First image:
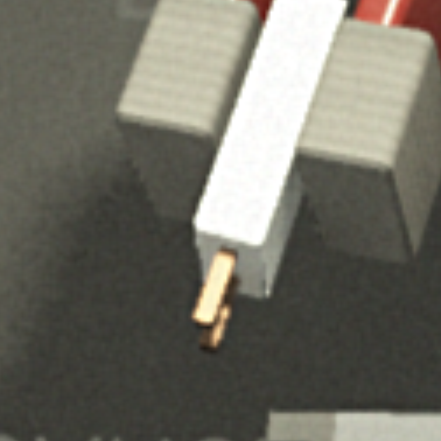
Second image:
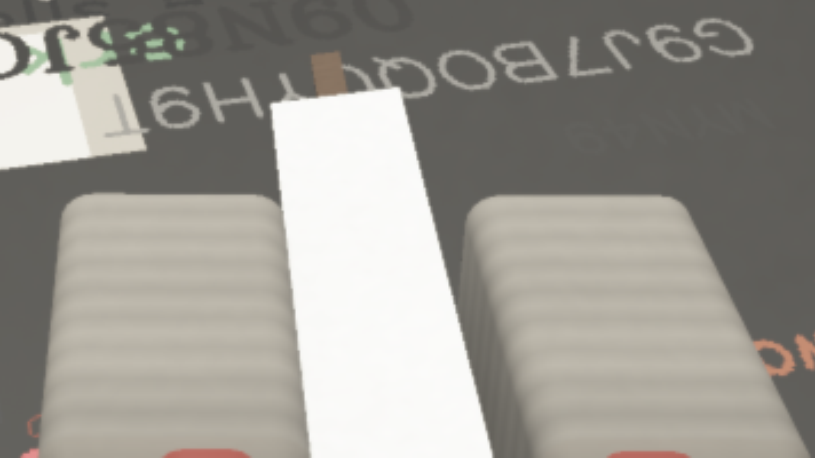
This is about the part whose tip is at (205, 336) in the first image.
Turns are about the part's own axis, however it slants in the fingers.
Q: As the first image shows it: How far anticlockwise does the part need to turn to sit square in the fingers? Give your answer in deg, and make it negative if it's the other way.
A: 8

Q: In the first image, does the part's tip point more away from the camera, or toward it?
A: Toward

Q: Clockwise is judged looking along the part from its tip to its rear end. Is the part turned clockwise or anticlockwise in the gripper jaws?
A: Clockwise
